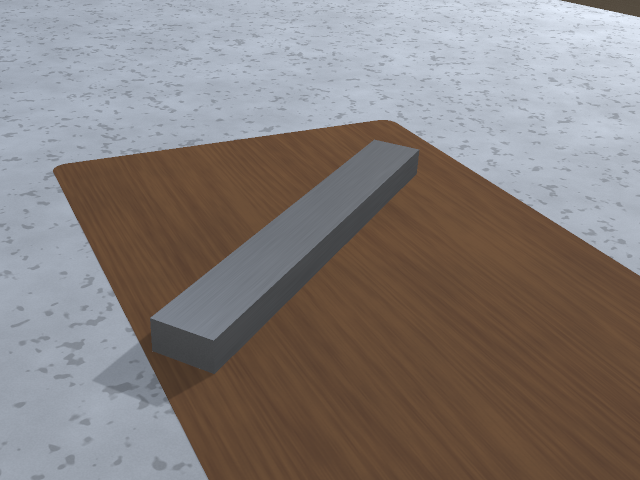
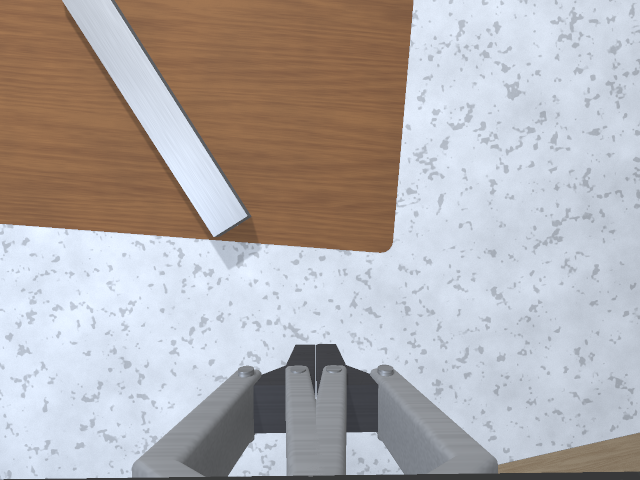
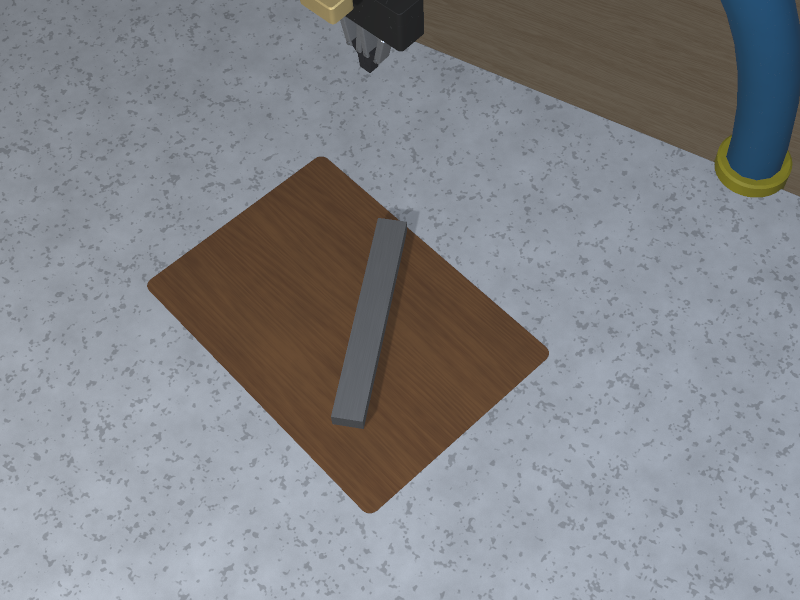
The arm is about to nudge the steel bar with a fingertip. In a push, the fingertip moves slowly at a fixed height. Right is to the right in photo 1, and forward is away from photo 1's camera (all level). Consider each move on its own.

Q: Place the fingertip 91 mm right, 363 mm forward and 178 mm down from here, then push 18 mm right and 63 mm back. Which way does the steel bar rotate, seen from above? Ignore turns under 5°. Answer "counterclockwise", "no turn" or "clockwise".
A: clockwise

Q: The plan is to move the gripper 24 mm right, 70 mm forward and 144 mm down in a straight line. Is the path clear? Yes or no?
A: Yes

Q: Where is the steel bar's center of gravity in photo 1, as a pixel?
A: (312, 230)

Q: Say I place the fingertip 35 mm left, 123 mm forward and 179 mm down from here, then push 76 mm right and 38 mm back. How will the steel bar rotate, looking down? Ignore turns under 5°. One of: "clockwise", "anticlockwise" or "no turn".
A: anticlockwise

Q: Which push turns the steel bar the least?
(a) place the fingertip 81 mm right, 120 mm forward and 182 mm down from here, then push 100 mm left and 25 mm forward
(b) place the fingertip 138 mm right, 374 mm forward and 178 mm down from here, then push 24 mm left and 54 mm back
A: (b)

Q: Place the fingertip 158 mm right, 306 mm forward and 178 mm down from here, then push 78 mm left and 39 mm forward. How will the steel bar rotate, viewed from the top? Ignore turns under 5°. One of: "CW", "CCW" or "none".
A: CCW

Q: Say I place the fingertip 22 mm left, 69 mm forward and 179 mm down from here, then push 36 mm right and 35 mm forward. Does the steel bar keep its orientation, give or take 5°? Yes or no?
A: Yes

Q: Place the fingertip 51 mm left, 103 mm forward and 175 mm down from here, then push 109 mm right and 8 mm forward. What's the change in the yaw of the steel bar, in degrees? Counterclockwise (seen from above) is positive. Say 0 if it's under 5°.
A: 23

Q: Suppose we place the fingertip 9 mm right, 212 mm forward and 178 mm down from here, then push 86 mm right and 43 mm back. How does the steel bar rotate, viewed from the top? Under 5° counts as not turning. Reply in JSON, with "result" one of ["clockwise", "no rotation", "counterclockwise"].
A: {"result": "counterclockwise"}
